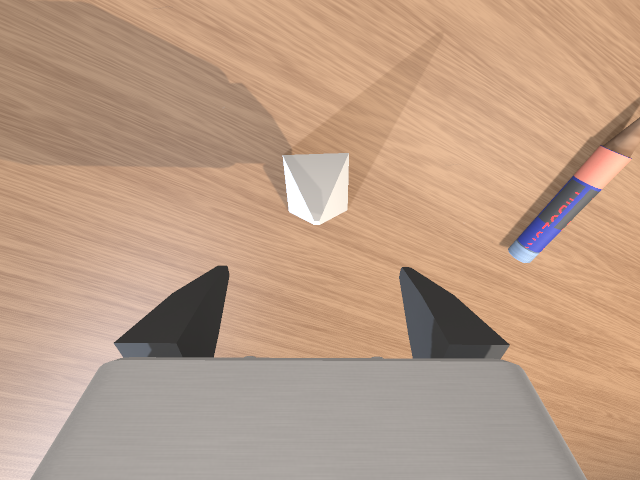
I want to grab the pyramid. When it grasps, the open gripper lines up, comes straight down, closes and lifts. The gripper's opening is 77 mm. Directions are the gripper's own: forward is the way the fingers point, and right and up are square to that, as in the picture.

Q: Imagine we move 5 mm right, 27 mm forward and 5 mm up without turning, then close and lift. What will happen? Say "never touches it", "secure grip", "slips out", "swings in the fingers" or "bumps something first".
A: never touches it

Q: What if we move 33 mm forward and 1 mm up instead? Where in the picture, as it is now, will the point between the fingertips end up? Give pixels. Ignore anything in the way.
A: (315, 227)

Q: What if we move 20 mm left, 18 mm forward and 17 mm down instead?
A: (276, 270)
